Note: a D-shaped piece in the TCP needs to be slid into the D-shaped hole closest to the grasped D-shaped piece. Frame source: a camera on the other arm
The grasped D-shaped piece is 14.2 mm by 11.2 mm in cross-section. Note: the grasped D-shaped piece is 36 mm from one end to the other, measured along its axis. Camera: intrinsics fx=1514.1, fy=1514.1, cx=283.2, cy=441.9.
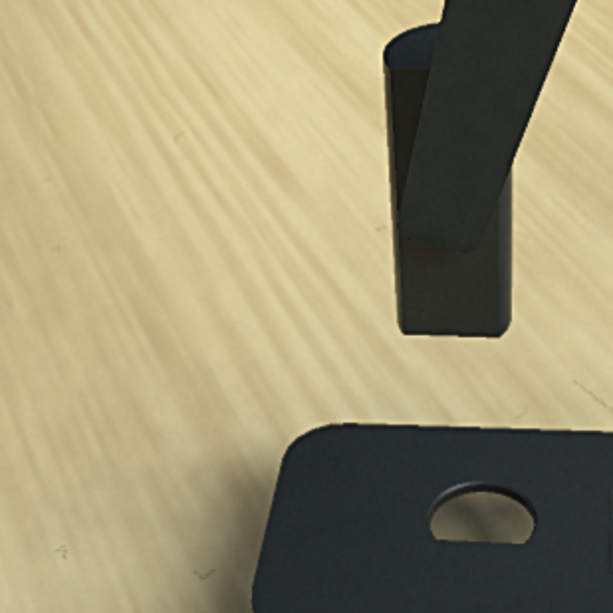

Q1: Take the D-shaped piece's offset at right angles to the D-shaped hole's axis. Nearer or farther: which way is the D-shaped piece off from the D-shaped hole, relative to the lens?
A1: Nearer
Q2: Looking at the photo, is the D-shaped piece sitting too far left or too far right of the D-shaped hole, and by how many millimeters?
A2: Too far left, 3 mm
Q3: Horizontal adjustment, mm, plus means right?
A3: 3 mm
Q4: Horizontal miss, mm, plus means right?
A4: -3 mm
